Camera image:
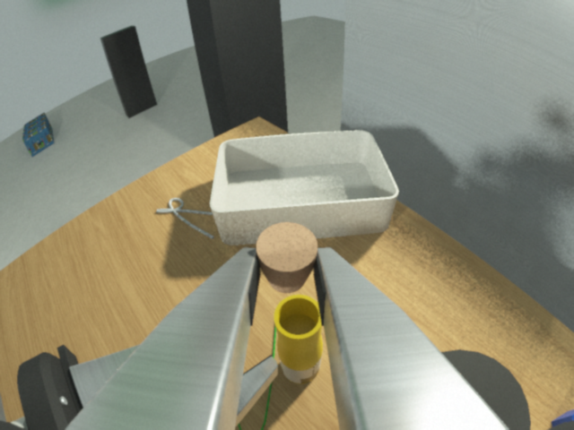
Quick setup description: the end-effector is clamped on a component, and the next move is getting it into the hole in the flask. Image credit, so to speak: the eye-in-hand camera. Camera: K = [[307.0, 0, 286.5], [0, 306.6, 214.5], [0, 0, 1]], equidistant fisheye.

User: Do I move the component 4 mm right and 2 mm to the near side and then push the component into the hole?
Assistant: No. Tilt the component's tail end 2.9° left, pivoting on its lower end. Then make that move, and push it straight in.

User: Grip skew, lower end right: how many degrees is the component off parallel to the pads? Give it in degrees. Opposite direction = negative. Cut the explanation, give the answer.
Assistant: 0.0
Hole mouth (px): (298, 315)
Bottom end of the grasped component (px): (286, 276)
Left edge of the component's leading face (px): (267, 277)
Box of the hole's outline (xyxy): [277, 297, 319, 334]
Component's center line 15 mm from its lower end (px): (286, 259)
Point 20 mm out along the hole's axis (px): (297, 301)
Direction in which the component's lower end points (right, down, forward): [0.00, 0.67, 0.74]
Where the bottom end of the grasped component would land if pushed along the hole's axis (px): (290, 312)
